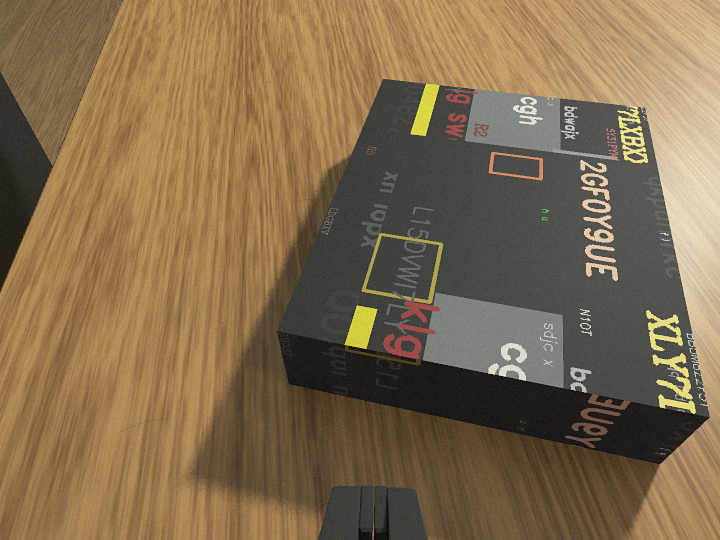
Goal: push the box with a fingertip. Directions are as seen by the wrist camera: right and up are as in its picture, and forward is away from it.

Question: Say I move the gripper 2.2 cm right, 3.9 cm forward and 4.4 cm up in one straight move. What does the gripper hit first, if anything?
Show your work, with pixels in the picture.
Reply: Path of the gripper's tip: (373, 495) to (450, 271)
Height above the table: 1.7 cm to 1.7 cm
After 2.7 cm, a finger hits the box at (442, 377).
Answer: The box
